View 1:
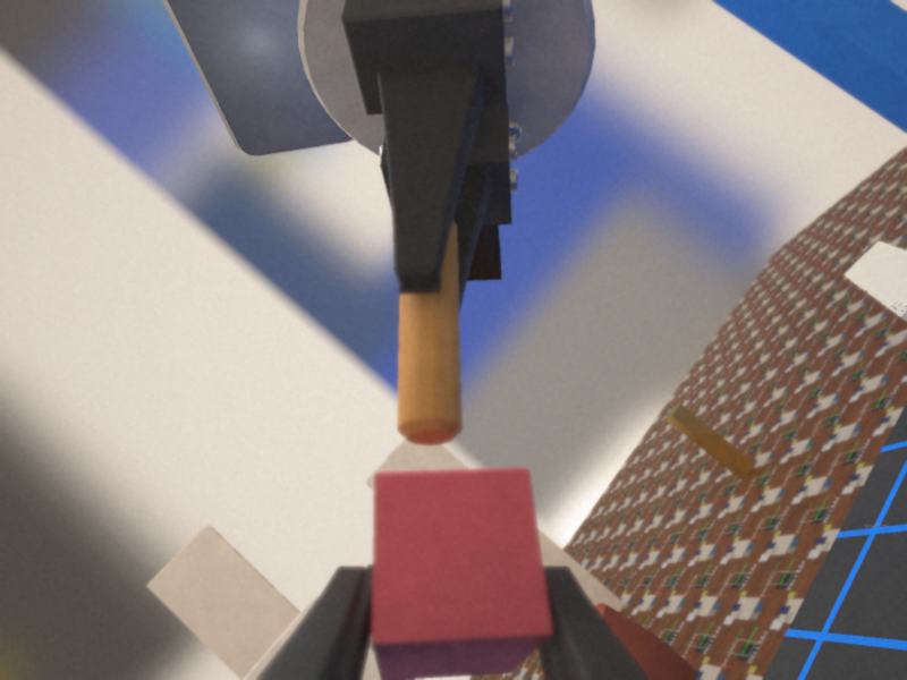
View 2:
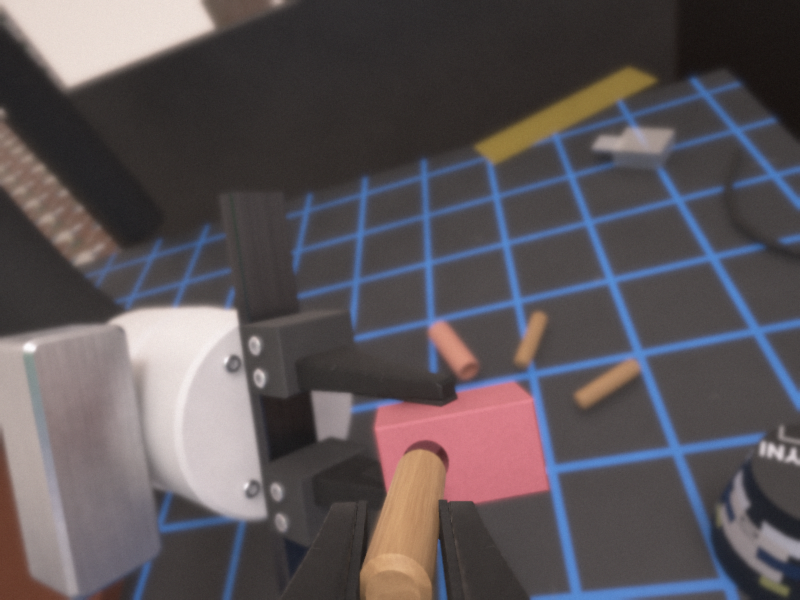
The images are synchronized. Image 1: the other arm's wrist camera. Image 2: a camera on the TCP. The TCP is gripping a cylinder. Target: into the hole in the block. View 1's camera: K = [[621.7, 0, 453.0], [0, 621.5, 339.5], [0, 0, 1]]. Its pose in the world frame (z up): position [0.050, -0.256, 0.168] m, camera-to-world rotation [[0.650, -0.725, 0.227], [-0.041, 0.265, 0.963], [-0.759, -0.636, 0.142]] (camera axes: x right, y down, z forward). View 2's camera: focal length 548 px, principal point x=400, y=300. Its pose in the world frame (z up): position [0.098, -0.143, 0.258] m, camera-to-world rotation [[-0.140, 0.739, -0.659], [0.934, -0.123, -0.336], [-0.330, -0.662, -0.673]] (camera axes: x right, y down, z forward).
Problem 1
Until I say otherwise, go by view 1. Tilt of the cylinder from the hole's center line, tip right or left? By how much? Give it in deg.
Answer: left, 2°
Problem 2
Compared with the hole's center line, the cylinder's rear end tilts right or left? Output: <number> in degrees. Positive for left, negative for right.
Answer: -2
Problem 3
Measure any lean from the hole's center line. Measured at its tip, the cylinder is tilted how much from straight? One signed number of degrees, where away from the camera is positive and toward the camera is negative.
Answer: +8°
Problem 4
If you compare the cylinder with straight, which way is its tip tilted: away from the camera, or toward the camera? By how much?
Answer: Away from the camera, 8 degrees
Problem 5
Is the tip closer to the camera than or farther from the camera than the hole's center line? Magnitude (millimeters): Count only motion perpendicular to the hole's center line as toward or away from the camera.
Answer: closer, 0.9 mm
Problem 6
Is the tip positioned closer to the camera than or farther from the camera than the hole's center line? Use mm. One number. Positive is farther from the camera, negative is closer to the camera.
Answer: -0.9
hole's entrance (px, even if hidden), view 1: x=442, y=494
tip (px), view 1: x=429, y=438
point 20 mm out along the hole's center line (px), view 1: x=435, y=359
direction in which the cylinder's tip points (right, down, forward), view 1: [0.02, 0.89, -0.45]
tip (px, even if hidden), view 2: x=421, y=471
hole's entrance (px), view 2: x=425, y=463
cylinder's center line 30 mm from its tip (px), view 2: x=398, y=572
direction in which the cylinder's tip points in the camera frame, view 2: [0.13, -0.09, 0.99]
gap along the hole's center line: 7.3 mm
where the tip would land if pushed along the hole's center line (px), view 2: x=420, y=457
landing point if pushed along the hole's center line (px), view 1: x=432, y=492
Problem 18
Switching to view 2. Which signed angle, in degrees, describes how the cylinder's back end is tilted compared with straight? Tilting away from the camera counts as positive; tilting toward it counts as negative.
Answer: +2°
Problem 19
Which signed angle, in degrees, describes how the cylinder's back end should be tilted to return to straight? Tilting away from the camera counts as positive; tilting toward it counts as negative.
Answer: -2°
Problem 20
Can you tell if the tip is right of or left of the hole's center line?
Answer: left
